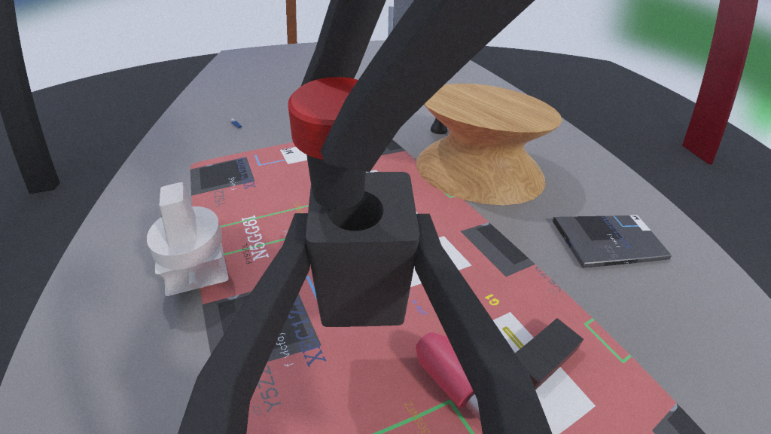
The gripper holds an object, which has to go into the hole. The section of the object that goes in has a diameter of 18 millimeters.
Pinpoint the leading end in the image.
(338, 190)
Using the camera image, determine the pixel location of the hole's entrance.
(355, 209)
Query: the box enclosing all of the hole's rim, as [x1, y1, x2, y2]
[327, 190, 383, 230]
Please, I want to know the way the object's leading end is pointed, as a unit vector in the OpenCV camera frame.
[-0.05, 0.68, 0.73]
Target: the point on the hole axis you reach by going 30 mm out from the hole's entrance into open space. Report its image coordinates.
(354, 133)
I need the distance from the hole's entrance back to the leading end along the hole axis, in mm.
6 mm
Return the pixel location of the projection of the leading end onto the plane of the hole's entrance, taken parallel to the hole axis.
(339, 203)
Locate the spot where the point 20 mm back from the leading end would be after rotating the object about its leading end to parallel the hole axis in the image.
(336, 140)
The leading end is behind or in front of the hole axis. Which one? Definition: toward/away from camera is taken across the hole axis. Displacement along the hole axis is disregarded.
behind
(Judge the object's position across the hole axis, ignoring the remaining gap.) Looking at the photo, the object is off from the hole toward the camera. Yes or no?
No
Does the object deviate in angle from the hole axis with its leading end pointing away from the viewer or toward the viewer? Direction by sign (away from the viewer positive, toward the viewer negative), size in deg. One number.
0
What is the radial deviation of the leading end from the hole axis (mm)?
6 mm
